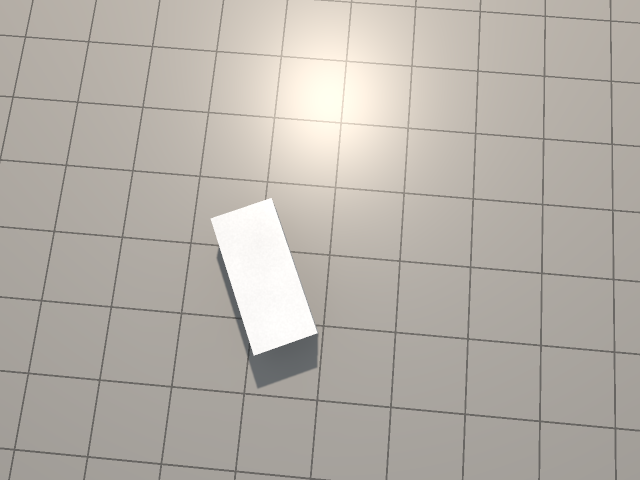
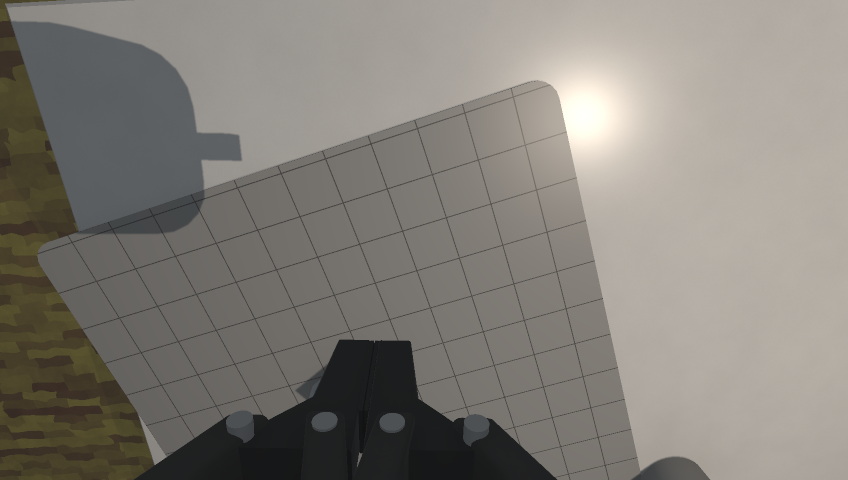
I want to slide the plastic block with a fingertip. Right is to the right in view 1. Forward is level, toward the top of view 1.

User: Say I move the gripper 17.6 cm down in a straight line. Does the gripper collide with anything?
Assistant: Yes
